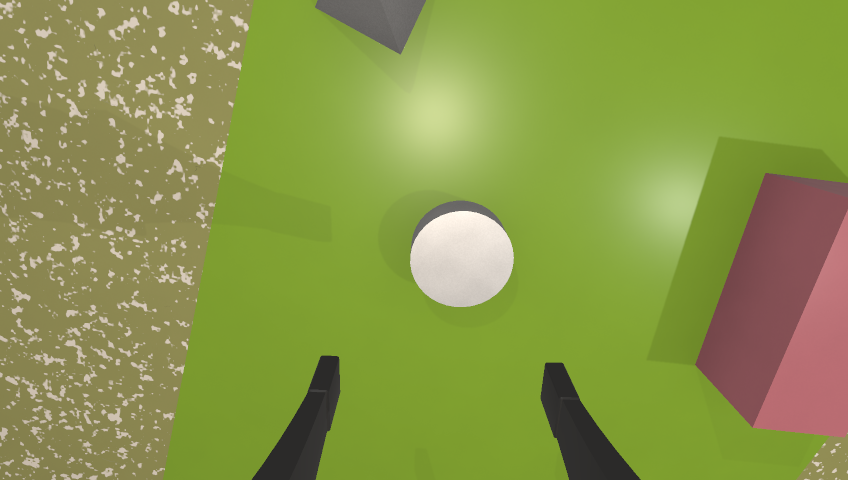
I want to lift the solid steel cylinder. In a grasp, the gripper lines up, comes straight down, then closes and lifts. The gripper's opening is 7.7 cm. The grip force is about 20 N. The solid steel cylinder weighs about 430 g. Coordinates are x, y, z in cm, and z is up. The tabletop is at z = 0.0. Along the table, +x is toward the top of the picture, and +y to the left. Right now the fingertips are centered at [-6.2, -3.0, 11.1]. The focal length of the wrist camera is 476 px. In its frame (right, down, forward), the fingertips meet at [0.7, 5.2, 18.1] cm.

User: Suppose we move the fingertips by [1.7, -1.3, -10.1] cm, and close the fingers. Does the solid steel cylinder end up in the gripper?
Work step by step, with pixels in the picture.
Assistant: Open fingertips: [391, 242] and [526, 246]
Their height above the table: 1.0 cm
Way in: clear.
The fingers overlap it by 1.2 cm from their tips.
Width at the pads: 5.6 cm
Once gripped, the pads press on it head-on.
Weight: about 430 g
Center of mass: [460, 253], 0.5 cm horizontally from the middle of where it's gripped
The pads can hold that.
Answer: Yes

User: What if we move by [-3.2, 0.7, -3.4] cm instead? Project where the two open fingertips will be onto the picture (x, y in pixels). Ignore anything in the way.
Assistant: [342, 388] and [505, 393]

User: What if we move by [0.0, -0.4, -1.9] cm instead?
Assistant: [357, 347] and [541, 352]

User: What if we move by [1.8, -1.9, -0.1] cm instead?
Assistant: [389, 332] and [598, 338]

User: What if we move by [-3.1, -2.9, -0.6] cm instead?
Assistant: [416, 429] and [602, 434]

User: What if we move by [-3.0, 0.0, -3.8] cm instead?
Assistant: [357, 379] and [518, 384]

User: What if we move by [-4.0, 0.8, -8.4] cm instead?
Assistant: [355, 345] and [489, 349]

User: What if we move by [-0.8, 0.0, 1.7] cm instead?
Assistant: [333, 421] and [551, 428]
